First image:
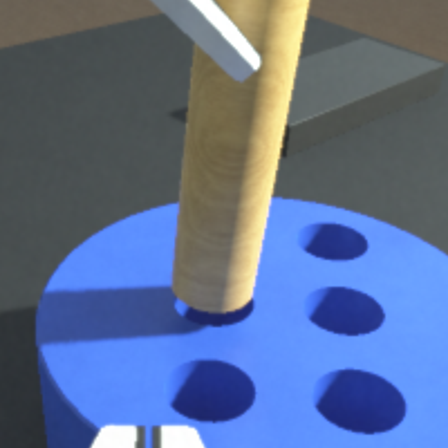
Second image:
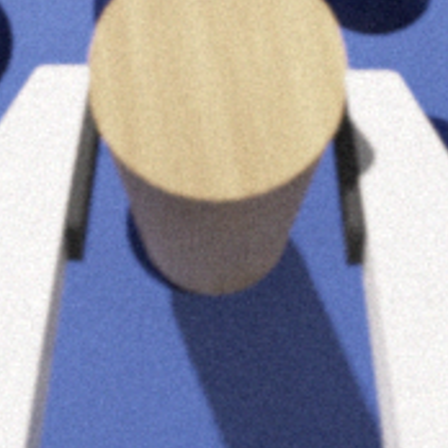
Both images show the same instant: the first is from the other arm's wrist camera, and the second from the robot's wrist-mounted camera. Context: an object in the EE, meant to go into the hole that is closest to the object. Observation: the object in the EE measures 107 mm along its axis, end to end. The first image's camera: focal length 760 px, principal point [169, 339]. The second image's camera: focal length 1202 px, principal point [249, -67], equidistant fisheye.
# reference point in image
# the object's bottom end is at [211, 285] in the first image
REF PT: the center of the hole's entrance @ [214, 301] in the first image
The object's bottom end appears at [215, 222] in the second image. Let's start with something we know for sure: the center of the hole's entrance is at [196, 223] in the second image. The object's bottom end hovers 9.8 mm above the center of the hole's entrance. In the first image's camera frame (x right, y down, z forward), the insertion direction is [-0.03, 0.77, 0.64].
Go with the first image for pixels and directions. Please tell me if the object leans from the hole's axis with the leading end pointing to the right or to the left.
left
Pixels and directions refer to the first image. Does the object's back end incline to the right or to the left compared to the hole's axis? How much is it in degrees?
right, 3°
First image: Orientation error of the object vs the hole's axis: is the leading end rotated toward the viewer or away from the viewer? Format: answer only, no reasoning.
away
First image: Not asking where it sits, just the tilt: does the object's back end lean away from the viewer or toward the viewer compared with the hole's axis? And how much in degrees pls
toward, 3°
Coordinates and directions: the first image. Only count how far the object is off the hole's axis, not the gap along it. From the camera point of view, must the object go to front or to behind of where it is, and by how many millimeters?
To behind, 4.1 mm
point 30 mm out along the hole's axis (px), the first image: [219, 229]
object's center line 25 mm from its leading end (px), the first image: [220, 225]
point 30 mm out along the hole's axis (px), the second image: [188, 208]
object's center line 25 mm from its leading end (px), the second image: [215, 200]
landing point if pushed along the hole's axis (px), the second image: [217, 226]
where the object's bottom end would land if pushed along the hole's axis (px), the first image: [210, 308]
